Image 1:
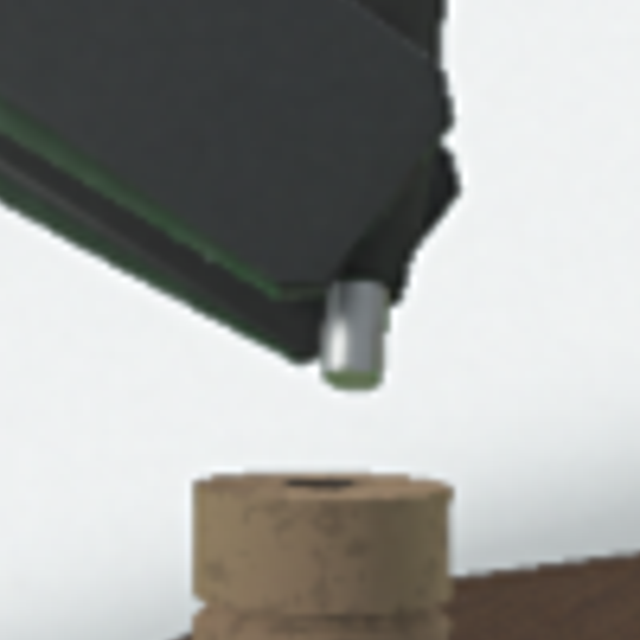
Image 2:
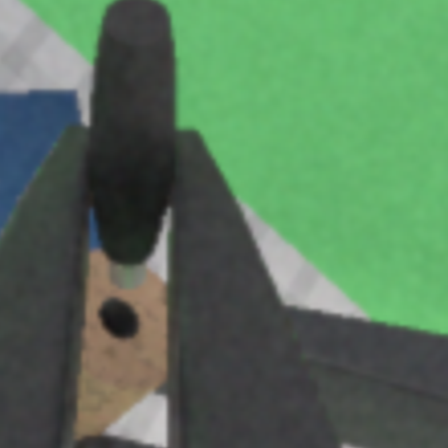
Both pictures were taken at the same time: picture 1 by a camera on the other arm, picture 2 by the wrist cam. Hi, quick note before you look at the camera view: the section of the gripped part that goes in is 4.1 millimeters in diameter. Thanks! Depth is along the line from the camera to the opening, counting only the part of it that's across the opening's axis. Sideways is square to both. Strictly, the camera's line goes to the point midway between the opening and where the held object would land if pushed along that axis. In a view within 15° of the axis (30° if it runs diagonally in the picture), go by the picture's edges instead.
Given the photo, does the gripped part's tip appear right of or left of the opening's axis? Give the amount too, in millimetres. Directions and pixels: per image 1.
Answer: right, 2 mm
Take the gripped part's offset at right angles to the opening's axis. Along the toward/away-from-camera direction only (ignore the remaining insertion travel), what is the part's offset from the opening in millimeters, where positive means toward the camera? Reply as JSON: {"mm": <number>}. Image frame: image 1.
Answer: {"mm": -2}
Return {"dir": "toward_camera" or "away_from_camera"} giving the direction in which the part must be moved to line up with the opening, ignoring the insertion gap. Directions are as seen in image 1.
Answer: {"dir": "toward_camera"}
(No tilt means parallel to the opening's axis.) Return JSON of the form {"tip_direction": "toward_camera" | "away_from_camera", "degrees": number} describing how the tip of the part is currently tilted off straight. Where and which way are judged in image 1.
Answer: {"tip_direction": "toward_camera", "degrees": 27}
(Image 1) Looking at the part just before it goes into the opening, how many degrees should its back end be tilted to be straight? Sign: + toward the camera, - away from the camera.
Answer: +27°
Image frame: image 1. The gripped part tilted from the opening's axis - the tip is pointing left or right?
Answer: left
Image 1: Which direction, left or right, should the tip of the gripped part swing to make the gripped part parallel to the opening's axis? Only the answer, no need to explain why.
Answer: right
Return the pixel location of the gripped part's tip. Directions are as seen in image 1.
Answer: (352, 381)
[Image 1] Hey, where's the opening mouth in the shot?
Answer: (322, 483)
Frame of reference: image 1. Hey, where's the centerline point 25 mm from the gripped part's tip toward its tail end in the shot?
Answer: (384, 23)
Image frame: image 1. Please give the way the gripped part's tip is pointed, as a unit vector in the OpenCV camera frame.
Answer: [-0.09, 0.96, -0.27]
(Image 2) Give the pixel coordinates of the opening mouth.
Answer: (119, 318)
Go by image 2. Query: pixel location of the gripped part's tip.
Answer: (127, 274)
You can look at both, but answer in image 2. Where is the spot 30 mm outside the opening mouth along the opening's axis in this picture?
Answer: (270, 178)
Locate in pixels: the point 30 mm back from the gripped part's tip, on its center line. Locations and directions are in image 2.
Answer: (134, 90)
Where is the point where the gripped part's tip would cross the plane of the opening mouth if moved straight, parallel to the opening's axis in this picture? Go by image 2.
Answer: (100, 300)
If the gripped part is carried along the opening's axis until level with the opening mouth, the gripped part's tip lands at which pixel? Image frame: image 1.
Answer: (350, 480)
